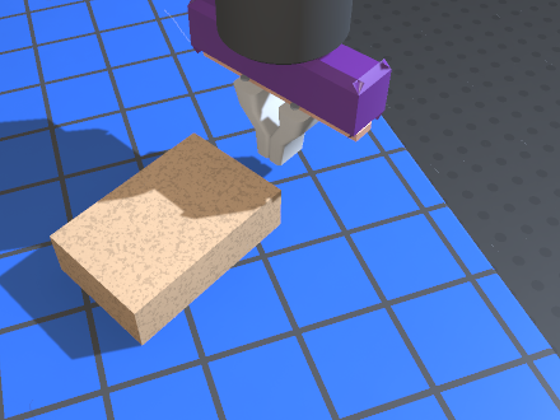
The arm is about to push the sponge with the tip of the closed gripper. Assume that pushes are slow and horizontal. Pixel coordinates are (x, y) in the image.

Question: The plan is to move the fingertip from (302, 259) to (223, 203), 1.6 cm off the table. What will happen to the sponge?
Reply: It slides, and turns counterclockwise by about 25° (seen from above).
